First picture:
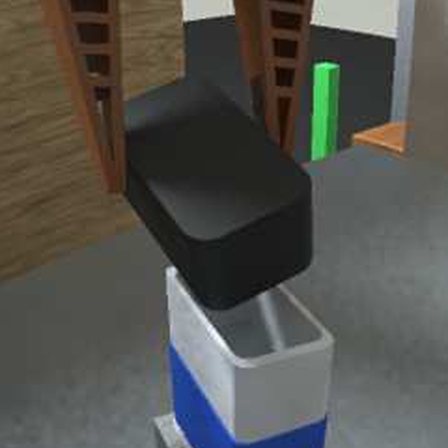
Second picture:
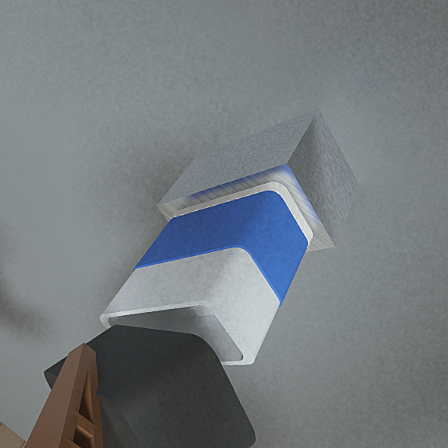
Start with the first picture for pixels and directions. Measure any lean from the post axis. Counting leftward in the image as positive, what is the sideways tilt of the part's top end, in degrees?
5°
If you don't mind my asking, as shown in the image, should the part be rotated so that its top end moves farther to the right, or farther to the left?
Its top end should move 5° farther to the right.
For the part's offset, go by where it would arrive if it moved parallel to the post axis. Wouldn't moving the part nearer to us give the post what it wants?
Yes
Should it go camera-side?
Yes.
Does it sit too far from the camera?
Yes.
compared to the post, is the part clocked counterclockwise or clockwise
counterclockwise
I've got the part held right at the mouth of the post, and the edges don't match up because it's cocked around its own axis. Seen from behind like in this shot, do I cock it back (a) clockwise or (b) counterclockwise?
a
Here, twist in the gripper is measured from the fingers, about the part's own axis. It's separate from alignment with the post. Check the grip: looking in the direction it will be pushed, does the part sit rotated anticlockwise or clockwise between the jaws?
It sits rotated anticlockwise between the jaws.
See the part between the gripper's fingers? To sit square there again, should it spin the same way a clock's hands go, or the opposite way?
It should spin the same way as a clock's hands, by 11°.
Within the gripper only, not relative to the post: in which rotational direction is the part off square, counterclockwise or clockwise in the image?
Counterclockwise
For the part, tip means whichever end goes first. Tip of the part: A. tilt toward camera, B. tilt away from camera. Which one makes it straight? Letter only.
A
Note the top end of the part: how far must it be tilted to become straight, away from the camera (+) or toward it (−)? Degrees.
22°
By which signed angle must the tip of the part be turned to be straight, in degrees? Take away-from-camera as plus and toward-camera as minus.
-22°
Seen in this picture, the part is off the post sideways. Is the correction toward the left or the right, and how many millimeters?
Toward the right, 8.6 mm
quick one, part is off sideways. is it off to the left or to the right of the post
to the left
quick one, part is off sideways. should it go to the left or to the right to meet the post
to the right
